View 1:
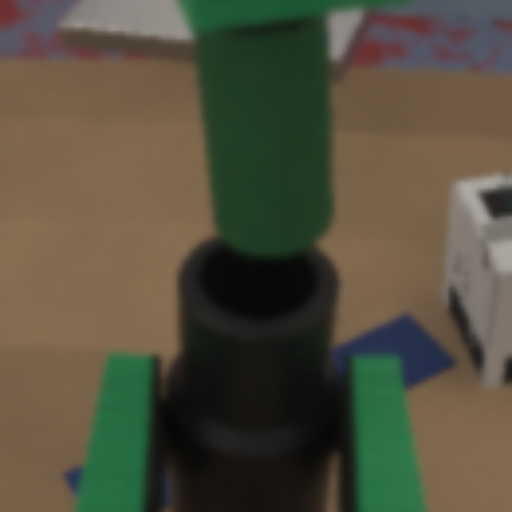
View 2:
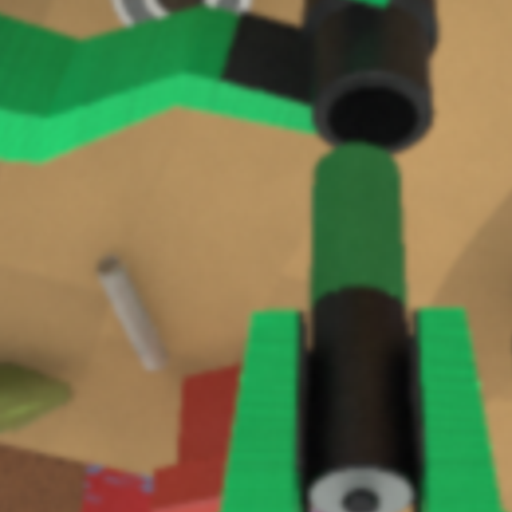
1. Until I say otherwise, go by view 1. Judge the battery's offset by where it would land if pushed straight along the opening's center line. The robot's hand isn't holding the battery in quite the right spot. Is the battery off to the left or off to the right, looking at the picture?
It's off to the right.

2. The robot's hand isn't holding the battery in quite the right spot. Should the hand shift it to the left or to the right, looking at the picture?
It should shift it to the left.

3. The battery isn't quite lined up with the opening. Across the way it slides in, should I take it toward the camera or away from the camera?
away

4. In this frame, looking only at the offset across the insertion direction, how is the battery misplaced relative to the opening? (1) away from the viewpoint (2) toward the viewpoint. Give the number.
2

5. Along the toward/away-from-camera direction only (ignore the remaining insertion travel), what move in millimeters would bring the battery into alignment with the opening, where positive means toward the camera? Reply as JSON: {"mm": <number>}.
{"mm": -1.8}

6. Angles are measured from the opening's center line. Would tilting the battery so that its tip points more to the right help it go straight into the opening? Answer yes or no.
no

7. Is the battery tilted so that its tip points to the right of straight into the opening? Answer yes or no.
yes

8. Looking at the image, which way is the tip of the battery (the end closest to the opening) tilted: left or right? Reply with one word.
right
